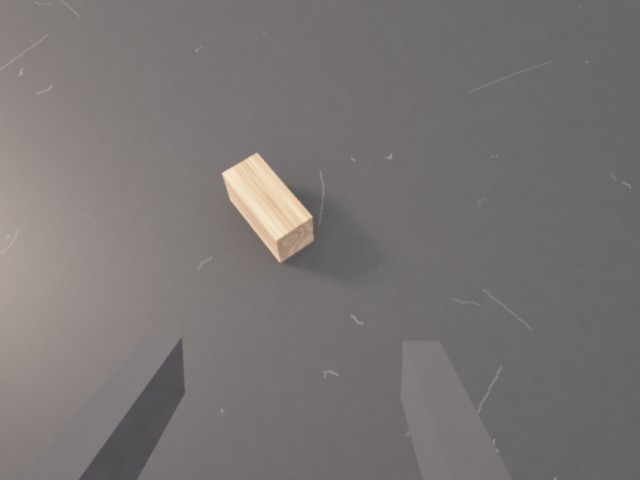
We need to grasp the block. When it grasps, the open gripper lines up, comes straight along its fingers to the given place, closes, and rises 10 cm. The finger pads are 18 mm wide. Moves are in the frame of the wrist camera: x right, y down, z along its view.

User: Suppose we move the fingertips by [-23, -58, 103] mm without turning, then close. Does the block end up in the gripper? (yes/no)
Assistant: yes
